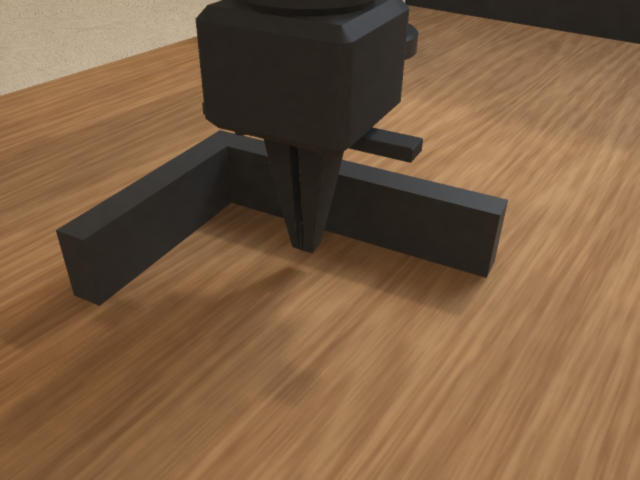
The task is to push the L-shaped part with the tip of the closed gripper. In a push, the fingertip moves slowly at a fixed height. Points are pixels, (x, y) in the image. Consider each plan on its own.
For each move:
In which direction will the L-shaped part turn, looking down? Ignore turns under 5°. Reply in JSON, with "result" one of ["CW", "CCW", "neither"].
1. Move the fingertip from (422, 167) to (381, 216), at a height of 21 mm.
{"result": "CW"}
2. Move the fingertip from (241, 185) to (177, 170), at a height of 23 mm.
{"result": "neither"}
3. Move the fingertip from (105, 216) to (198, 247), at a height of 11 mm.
{"result": "CCW"}
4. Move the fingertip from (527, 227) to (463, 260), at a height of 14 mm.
{"result": "CW"}
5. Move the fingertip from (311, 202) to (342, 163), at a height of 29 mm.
{"result": "CCW"}
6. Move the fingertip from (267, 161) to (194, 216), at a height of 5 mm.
{"result": "CCW"}
